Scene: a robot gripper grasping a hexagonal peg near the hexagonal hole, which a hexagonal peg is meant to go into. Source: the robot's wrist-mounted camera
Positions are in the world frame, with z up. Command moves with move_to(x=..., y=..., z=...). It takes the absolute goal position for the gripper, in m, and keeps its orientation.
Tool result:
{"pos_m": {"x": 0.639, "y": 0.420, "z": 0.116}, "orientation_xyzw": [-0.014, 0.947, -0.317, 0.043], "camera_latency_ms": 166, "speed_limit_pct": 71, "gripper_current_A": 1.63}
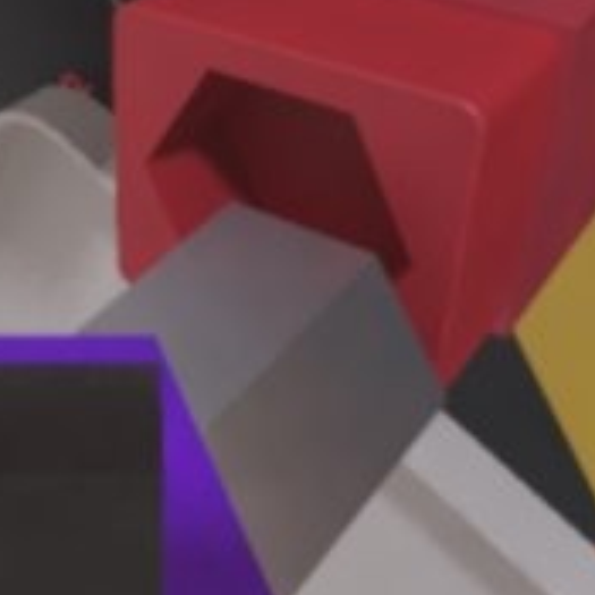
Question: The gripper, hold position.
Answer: move_to(x=0.639, y=0.420, z=0.116)
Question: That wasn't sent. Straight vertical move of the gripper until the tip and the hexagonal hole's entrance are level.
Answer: move_to(x=0.639, y=0.420, z=0.111)
